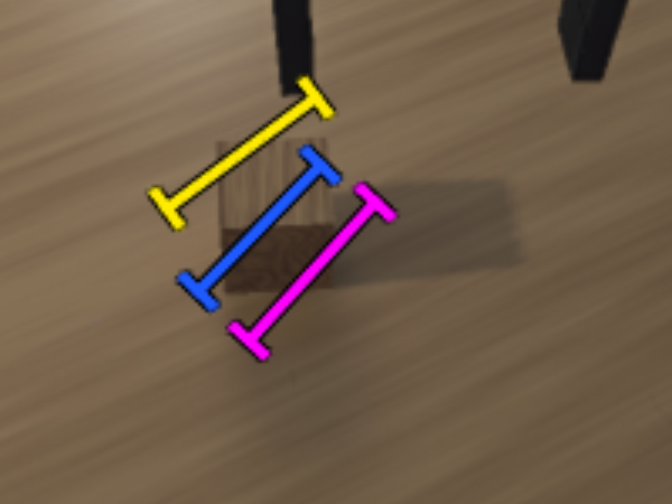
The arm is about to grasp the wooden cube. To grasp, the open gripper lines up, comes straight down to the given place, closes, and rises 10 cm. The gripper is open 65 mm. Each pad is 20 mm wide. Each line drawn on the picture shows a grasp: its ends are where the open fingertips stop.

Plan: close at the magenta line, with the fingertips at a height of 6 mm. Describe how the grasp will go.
It slips out as the fingers close.
